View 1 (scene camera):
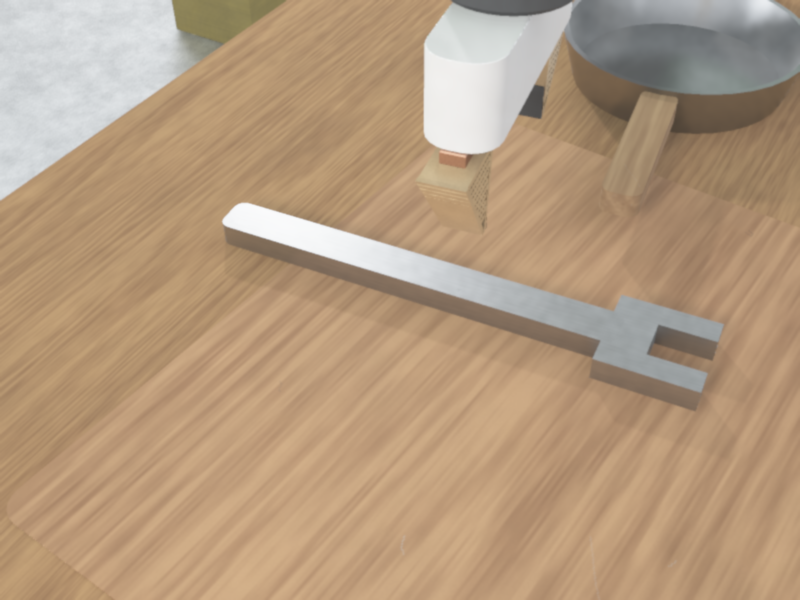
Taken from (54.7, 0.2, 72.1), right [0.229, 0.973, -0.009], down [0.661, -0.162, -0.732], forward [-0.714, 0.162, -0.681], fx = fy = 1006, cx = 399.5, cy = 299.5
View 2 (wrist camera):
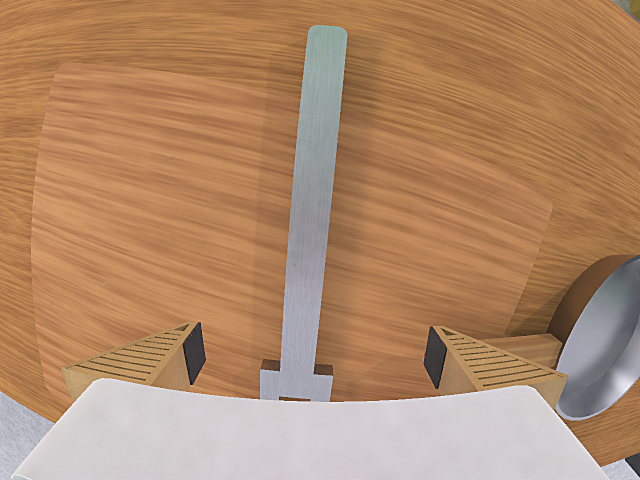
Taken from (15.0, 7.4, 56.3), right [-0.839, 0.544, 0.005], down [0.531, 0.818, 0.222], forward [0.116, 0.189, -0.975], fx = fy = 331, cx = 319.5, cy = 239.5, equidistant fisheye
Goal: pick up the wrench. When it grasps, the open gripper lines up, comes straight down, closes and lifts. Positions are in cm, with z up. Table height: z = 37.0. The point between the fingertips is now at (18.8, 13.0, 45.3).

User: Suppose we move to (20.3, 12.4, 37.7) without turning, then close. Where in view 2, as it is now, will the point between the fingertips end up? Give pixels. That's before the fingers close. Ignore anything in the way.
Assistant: (290, 286)

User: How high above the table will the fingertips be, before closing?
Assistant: 0.7 cm

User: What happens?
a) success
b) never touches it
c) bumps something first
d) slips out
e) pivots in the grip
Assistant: a

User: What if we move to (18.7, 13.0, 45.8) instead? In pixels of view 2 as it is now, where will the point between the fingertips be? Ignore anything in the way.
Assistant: (317, 353)

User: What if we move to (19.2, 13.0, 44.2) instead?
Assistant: (306, 339)

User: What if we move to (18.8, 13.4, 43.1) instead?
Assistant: (321, 330)

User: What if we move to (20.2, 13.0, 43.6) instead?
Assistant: (288, 342)
